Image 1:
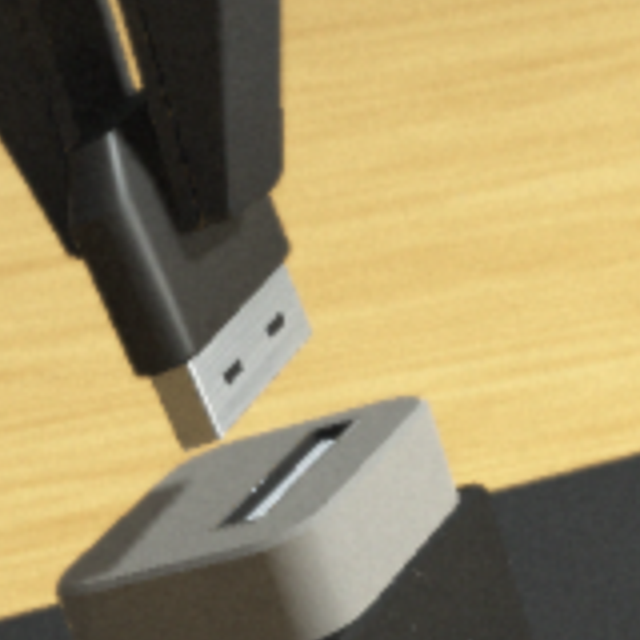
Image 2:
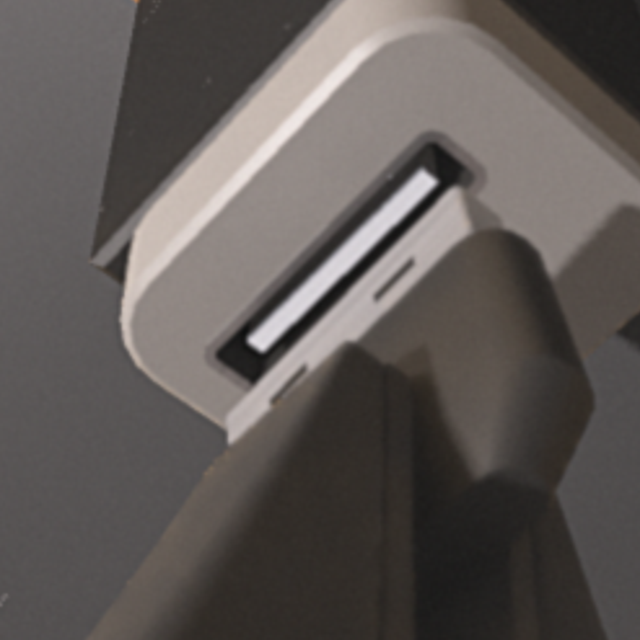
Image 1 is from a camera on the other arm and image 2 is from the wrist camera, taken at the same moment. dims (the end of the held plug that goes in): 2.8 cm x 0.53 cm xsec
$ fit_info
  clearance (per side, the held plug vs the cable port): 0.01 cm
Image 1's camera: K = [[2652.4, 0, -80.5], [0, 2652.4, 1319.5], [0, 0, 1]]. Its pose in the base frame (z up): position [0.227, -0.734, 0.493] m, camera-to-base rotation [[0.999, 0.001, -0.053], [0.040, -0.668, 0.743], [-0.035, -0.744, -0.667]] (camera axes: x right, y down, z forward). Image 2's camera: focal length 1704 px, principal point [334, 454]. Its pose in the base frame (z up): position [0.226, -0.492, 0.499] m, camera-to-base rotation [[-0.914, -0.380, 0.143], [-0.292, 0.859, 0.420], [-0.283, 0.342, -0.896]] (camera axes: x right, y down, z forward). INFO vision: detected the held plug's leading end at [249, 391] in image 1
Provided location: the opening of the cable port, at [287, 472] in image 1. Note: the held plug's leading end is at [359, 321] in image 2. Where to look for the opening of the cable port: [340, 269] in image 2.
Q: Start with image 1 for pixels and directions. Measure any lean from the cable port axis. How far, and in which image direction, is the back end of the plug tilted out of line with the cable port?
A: 4° to the left
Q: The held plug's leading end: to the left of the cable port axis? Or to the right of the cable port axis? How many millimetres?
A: 1 mm left
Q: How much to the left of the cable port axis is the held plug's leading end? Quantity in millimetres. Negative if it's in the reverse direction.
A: 1
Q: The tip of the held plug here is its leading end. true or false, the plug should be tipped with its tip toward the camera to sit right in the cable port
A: true
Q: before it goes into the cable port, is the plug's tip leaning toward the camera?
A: no
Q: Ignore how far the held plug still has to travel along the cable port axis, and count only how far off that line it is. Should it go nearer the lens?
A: No
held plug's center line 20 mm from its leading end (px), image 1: [176, 219]
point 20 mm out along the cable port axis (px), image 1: [228, 300]
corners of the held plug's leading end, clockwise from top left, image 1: [276, 346], [315, 332], [221, 440], [180, 454]
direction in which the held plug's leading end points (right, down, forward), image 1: [0.45, 0.76, 0.46]
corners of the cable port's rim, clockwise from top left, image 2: [210, 355], [431, 136], [480, 177], [258, 389]
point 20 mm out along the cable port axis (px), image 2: [346, 404]
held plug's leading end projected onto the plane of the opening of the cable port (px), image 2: [355, 256]
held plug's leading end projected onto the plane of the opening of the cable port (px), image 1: [279, 479]
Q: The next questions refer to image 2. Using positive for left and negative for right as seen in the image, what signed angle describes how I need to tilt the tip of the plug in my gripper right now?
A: -4°
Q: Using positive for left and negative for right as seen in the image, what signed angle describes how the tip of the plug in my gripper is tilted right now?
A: 4°
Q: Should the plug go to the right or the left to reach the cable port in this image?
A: The left
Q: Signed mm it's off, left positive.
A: -1 mm
